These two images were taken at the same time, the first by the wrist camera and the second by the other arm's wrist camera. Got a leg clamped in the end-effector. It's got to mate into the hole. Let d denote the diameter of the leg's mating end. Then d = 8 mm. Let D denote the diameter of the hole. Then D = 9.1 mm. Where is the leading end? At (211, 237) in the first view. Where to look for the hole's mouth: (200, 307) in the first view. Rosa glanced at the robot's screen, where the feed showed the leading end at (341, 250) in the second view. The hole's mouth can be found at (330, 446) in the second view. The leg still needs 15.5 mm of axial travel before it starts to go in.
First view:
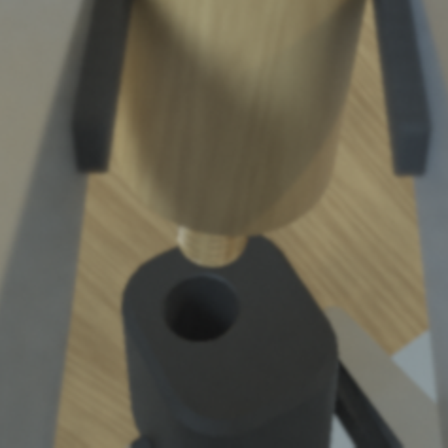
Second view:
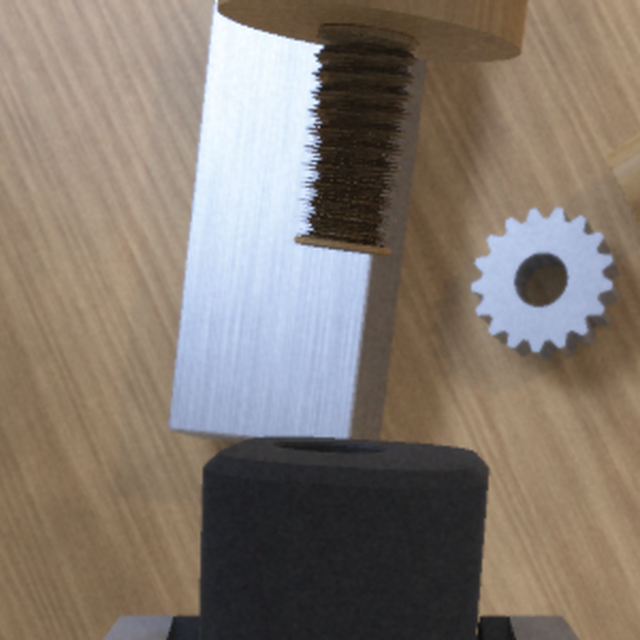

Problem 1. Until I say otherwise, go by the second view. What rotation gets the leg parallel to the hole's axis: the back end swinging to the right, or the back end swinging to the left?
Left
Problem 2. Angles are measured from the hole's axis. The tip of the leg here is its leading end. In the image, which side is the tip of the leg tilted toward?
Left
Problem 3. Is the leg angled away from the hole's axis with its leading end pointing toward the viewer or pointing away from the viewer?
Away
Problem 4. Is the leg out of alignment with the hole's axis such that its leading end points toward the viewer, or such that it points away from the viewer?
Away
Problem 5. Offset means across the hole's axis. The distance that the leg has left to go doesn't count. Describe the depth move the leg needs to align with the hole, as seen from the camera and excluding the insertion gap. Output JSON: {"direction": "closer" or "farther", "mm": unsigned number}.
{"direction": "farther", "mm": 2.4}
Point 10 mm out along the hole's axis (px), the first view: (199, 254)
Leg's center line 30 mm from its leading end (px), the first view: (241, 43)
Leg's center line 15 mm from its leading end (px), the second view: (368, 41)
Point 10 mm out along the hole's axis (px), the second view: (336, 323)
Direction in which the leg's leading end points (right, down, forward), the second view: [-0.13, 0.94, 0.31]
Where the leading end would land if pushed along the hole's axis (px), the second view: (332, 449)
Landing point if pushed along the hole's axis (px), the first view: (213, 321)
